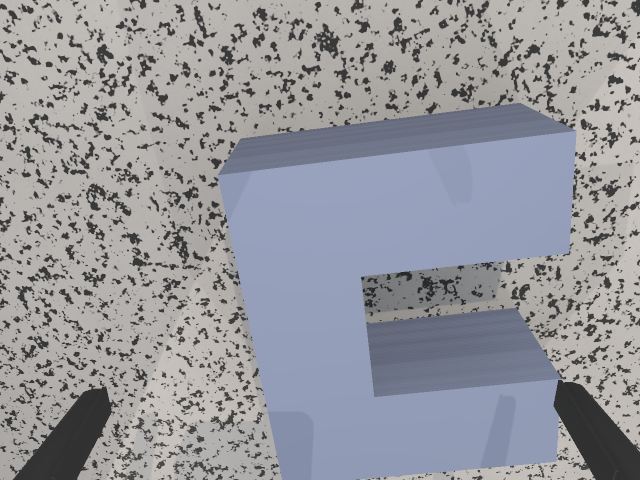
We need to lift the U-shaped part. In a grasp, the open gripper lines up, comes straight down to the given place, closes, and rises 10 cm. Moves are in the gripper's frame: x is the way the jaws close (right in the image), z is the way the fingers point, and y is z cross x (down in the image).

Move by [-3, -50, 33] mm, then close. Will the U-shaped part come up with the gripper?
No.

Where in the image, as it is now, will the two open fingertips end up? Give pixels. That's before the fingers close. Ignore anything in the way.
[112, 112] and [517, 103]

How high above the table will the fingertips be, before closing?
21 mm

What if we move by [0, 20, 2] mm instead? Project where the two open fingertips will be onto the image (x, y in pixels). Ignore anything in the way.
[129, 466] and [537, 462]

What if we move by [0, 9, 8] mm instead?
[129, 406] and [534, 401]

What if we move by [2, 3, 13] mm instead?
[139, 370] and [537, 364]

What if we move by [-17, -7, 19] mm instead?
[59, 320] and [450, 314]
